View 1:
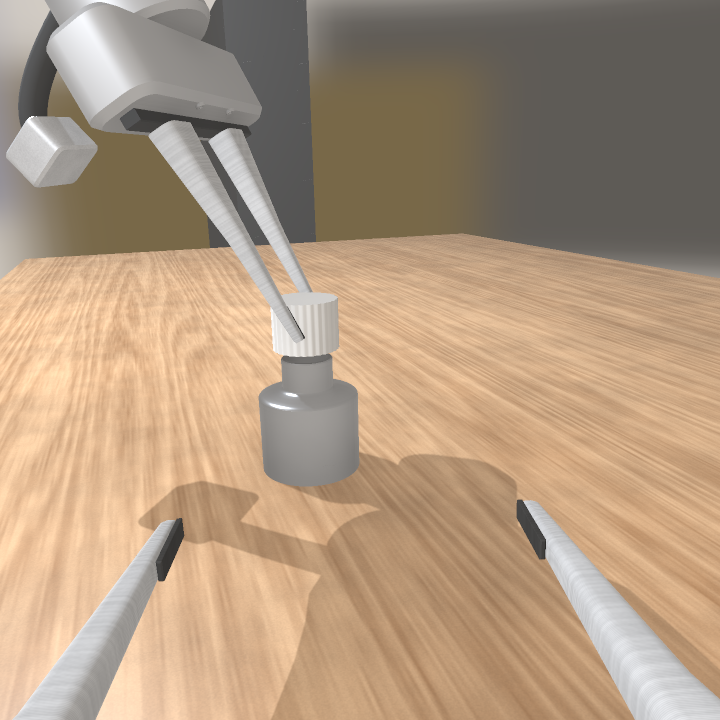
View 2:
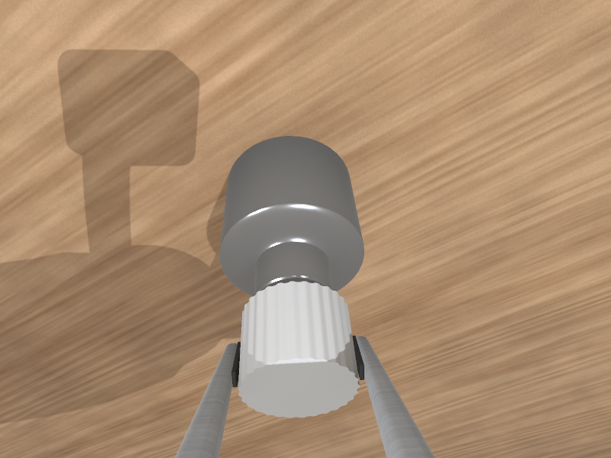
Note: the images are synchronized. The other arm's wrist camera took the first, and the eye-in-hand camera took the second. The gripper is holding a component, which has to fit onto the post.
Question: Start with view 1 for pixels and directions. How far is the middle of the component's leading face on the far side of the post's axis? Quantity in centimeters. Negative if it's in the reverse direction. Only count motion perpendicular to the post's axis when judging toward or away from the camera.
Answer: +0.02
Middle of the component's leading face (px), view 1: (306, 347)
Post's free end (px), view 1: (306, 357)
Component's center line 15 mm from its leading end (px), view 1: (305, 320)
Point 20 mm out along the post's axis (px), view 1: (305, 321)
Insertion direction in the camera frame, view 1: [0.02, 0.96, 0.29]
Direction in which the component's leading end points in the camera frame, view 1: [0.02, 0.96, 0.29]
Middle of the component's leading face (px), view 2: (295, 315)
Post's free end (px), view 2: (294, 303)
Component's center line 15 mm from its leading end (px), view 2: (297, 354)
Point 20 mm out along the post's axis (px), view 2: (296, 354)
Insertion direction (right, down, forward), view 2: [-0.05, -0.68, 0.73]
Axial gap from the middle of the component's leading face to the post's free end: 0.52 cm
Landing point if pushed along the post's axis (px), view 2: (295, 303)
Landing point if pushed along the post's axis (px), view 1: (306, 356)
